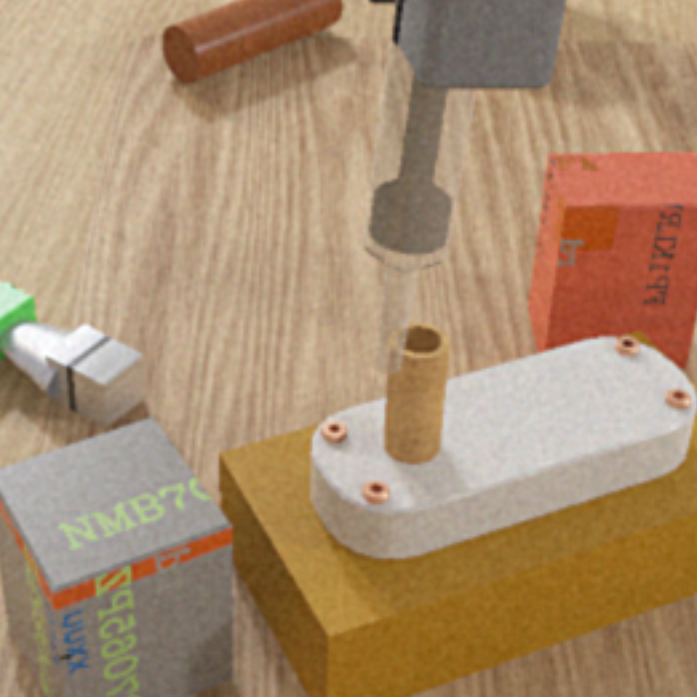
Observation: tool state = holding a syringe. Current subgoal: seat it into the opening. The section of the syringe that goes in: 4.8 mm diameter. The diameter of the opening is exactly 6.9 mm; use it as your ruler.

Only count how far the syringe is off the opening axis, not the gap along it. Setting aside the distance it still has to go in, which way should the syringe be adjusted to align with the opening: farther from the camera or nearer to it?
Farther
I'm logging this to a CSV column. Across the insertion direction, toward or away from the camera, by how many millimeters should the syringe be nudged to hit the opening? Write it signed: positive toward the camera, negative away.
-7.6
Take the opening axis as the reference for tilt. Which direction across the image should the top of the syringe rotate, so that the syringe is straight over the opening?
Left
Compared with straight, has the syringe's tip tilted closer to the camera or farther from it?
Closer to the camera.
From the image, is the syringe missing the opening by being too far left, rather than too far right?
Yes
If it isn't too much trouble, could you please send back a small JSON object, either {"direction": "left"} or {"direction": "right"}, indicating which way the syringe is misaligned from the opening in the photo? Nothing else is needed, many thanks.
{"direction": "left"}
